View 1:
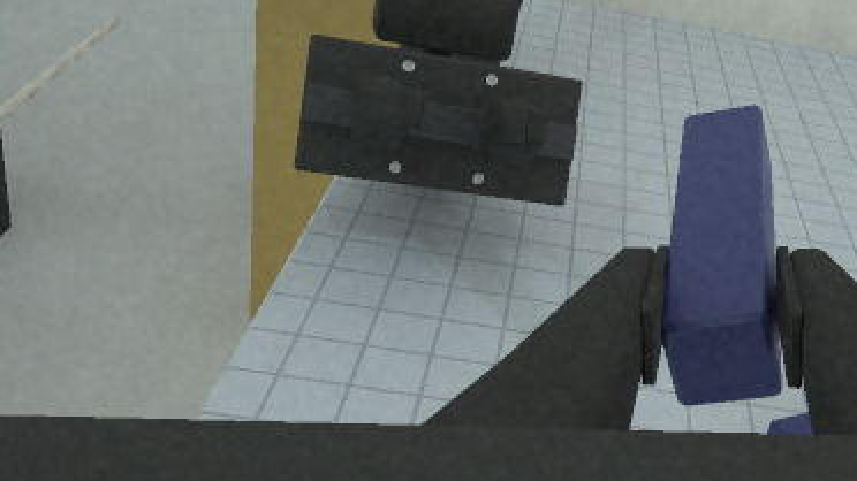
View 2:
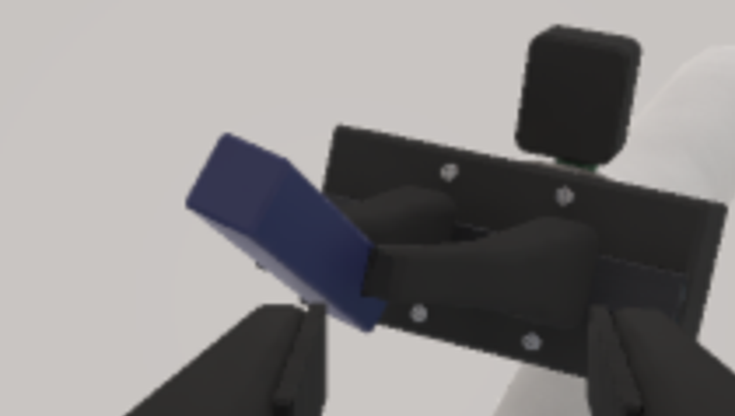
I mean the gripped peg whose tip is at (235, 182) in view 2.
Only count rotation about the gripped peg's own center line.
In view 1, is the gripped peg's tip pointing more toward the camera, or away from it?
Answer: away
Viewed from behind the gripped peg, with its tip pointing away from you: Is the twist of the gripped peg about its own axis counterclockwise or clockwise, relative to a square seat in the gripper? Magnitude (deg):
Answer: counterclockwise, 10.7°
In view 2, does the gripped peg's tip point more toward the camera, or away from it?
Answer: toward
